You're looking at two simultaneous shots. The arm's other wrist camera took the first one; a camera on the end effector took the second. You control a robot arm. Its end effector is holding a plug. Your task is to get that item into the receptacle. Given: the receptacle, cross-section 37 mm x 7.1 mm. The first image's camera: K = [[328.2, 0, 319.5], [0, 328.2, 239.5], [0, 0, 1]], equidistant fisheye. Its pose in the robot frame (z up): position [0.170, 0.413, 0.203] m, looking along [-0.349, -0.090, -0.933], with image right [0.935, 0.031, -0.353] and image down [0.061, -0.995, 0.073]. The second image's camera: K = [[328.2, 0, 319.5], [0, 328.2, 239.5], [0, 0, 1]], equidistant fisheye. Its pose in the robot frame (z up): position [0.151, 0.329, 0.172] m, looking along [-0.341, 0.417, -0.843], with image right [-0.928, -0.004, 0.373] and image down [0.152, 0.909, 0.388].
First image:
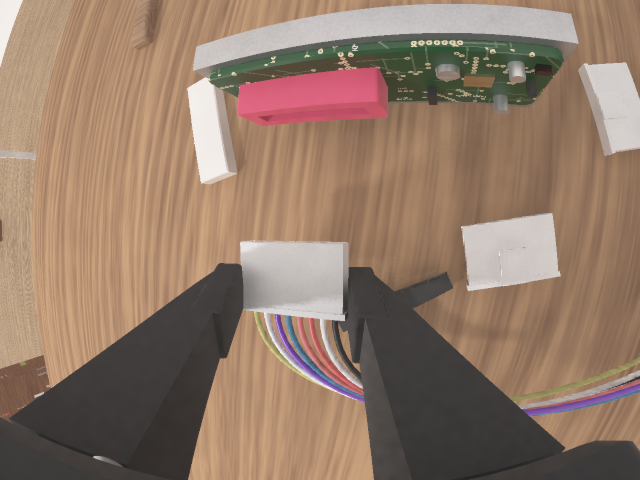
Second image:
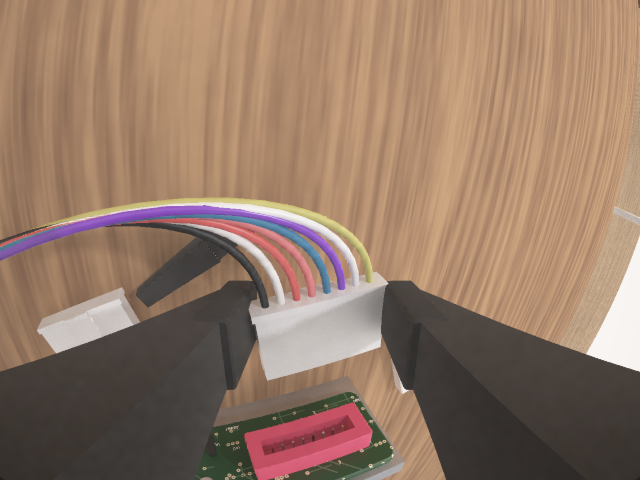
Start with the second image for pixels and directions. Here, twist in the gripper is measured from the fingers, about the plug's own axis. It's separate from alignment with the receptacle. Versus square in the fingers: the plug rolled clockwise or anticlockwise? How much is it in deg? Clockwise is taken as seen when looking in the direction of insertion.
20.6° anticlockwise
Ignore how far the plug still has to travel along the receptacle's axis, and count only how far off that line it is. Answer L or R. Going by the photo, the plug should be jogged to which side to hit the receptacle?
L
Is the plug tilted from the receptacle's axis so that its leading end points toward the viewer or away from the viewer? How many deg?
0.9° away
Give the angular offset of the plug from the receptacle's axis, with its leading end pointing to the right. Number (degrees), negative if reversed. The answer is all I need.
+2.3
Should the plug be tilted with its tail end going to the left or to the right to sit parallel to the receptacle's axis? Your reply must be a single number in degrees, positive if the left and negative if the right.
-2.3
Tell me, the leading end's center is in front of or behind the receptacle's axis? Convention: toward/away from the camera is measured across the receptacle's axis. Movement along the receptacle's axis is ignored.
Behind
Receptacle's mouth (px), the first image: (311, 114)
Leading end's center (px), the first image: (292, 241)
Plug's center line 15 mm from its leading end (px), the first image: (292, 286)
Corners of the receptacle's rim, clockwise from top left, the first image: (257, 116), (364, 107), (369, 114), (267, 121)
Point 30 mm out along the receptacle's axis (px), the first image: (308, 204)
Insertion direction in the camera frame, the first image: [0.03, -1.00, -0.09]
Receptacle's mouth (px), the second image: (308, 435)
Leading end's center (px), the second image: (322, 357)
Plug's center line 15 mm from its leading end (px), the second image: (320, 320)
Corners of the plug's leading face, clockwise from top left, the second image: (262, 365), (370, 335), (380, 347), (267, 381)
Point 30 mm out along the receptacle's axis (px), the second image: (306, 388)
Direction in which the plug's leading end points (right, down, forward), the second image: [0.04, 0.90, 0.43]
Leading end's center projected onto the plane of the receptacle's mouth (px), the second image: (321, 430)
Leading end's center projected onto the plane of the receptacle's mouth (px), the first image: (296, 116)
